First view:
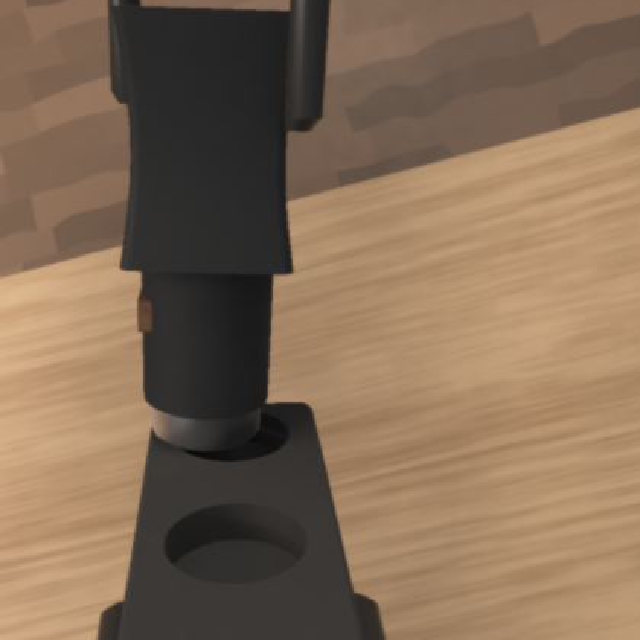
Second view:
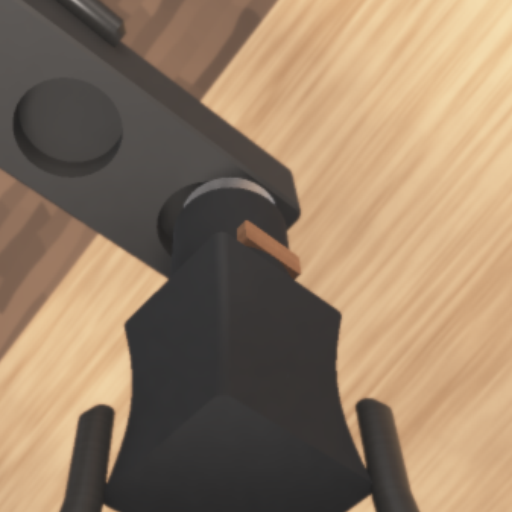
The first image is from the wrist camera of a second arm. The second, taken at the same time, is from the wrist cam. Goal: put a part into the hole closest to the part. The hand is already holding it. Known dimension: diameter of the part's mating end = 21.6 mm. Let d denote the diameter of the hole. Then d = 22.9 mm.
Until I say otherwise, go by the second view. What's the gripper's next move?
Tilt the part's back end 3° towards the camera, pivoting on its tip. Shift the part 5 mm left and 3 mm away from the camera. Then guide it straight in.
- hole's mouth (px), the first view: (232, 434)
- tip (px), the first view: (205, 427)
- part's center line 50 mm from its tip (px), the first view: (208, 171)
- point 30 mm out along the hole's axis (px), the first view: (227, 288)
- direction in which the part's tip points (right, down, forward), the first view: [-0.03, 0.90, 0.43]
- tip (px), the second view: (229, 217)
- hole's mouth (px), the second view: (207, 226)
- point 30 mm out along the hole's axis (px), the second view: (211, 305)
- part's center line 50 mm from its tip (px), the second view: (233, 373)
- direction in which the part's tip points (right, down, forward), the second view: [0.00, -0.54, 0.84]
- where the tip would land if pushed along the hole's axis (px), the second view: (229, 215)
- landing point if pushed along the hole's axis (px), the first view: (205, 430)
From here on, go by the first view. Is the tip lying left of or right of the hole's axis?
left
